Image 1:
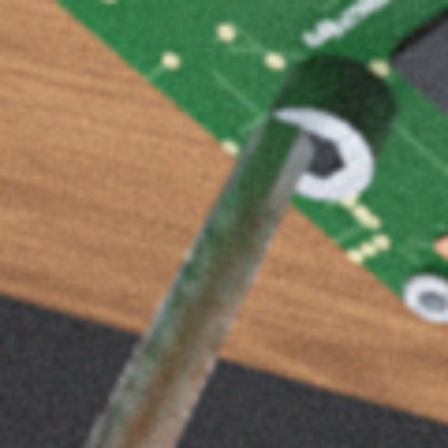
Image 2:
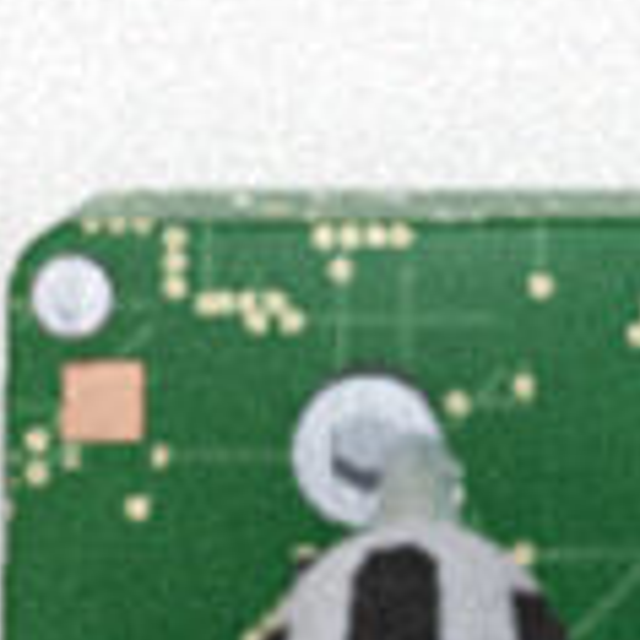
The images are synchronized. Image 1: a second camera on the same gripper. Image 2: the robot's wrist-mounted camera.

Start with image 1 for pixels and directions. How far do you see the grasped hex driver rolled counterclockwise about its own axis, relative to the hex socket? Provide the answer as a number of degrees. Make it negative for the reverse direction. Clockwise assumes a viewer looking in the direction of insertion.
0
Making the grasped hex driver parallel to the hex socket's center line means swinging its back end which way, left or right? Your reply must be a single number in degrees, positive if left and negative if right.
0
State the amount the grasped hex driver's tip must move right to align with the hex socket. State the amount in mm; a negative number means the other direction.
3.0
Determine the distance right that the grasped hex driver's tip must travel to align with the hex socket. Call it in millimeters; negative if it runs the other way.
3.0
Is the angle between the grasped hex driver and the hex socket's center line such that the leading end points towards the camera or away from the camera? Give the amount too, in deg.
0 degrees
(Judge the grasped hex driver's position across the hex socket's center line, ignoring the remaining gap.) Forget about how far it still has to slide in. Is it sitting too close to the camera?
Yes
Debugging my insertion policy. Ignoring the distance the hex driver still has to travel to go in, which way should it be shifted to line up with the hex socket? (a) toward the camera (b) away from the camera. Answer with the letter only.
b
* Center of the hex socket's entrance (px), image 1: (313, 155)
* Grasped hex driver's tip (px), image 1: (284, 137)
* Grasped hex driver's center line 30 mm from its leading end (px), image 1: (156, 394)
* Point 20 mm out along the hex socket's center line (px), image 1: (236, 316)
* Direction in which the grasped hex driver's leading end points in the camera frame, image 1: [0.43, -0.64, 0.64]
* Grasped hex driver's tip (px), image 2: (415, 468)
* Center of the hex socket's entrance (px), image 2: (367, 451)
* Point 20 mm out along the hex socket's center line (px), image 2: (360, 521)
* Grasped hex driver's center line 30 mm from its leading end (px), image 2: (415, 585)
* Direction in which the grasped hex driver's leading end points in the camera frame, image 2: [-0.04, 0.05, 1.00]
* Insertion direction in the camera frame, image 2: [-0.04, 0.05, 1.00]
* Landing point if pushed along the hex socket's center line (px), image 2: (415, 462)
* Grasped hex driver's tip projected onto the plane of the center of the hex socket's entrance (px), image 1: (290, 125)
